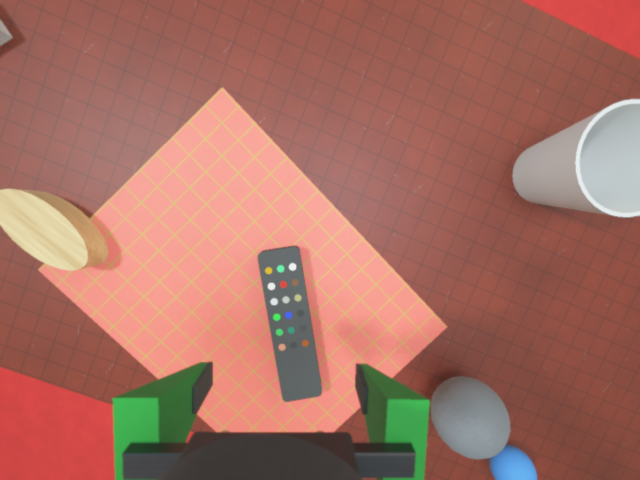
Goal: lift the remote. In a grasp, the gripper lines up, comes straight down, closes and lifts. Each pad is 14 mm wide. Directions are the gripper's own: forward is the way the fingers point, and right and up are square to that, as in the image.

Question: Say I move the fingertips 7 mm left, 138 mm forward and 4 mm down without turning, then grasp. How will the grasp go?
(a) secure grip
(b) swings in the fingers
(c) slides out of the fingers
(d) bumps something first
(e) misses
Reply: a

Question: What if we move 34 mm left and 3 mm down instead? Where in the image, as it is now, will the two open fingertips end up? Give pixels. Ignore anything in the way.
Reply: (152, 378) and (296, 379)

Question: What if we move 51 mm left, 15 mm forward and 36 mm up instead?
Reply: (135, 301) and (271, 304)

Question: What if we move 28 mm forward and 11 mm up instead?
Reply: (226, 333) and (349, 335)

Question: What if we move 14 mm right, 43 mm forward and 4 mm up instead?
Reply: (252, 335) and (365, 337)
